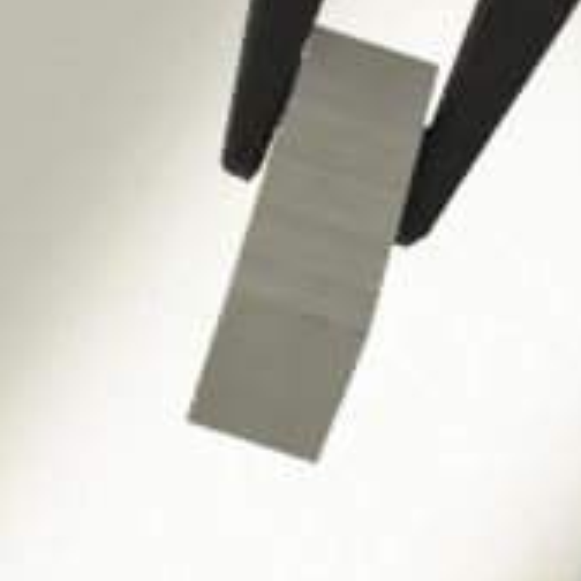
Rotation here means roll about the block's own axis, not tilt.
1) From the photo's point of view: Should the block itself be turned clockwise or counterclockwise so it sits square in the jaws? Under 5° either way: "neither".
Clockwise
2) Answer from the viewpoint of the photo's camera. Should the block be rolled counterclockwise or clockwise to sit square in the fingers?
Clockwise
